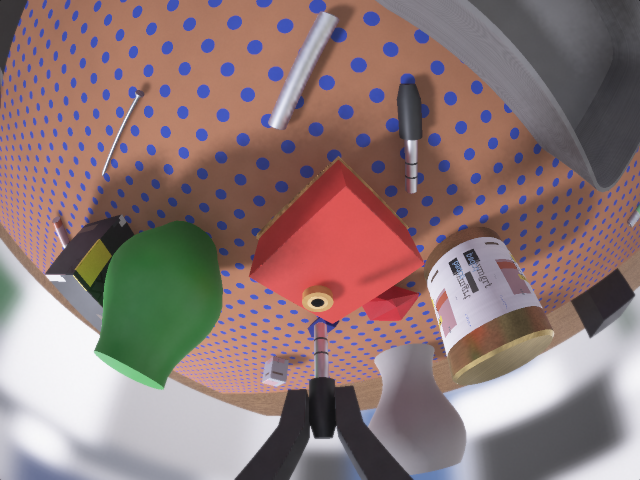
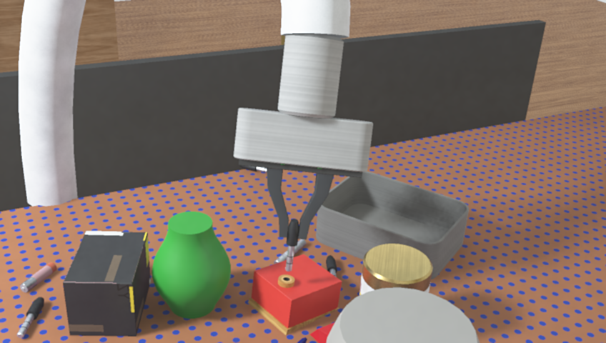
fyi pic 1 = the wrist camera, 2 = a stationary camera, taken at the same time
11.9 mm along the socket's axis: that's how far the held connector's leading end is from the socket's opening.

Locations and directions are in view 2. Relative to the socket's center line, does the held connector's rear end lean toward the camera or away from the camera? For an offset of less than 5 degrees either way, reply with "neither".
neither
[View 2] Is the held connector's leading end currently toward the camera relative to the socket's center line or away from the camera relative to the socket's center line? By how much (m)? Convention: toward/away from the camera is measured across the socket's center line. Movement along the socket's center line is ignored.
0.003 m toward
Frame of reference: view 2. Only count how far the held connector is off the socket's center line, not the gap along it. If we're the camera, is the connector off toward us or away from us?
toward us
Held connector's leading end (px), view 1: (320, 324)
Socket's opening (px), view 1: (317, 302)
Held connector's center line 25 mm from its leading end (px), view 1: (321, 371)
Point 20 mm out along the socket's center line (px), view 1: (318, 335)
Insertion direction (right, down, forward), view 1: [-0.03, -0.60, 0.80]
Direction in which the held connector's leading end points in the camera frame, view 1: [-0.02, -0.60, 0.80]
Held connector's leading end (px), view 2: (288, 270)
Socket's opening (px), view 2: (286, 279)
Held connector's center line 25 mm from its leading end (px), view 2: (291, 248)
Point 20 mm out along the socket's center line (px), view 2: (288, 261)
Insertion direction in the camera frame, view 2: [-0.12, 0.91, 0.41]
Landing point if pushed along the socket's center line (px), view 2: (287, 280)
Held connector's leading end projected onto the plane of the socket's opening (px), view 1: (319, 306)
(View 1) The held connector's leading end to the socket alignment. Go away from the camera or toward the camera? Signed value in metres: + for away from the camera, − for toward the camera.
-0.003
